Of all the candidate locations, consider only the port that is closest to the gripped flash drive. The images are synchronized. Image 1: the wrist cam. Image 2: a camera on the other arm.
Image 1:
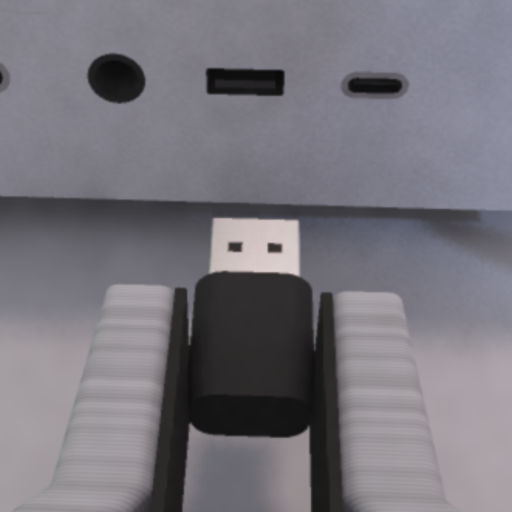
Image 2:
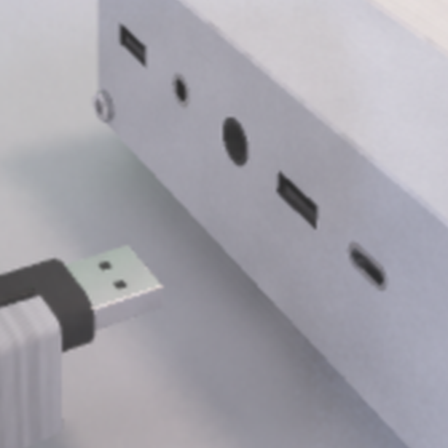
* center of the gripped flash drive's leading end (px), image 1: (255, 229)
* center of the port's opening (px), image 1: (245, 82)
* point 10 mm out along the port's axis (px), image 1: (243, 120)
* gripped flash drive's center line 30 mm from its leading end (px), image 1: (249, 409)
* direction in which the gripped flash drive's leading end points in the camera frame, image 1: [0.04, -0.75, 0.66]
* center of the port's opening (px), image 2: (297, 199)
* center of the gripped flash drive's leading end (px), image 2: (145, 275)
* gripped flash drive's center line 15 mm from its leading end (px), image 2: (57, 304)
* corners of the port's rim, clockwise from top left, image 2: (278, 169), (318, 206), (316, 230), (276, 192)
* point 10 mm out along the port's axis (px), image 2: (246, 214)
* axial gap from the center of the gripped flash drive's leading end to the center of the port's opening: 30 mm
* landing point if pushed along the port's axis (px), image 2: (302, 226)
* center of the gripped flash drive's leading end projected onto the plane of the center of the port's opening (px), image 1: (259, 104)
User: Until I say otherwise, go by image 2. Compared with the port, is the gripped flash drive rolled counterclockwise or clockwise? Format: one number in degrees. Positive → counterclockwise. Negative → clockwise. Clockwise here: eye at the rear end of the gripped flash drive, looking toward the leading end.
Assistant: 0
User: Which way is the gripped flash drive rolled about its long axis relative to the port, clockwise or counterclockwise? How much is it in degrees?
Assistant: 0°
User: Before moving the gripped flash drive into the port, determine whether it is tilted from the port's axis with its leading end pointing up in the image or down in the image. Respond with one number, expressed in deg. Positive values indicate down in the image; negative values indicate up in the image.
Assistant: -1
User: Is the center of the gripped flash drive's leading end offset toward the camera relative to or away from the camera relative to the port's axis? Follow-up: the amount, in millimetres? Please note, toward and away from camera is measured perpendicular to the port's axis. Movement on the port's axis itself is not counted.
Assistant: away, 1 mm
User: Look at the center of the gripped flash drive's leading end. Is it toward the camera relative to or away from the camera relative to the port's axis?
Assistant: away
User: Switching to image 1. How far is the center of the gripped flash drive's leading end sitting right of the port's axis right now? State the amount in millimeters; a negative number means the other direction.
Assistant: 2
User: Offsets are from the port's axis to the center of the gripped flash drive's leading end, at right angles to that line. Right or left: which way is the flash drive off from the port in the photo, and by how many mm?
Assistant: Right, 2 mm
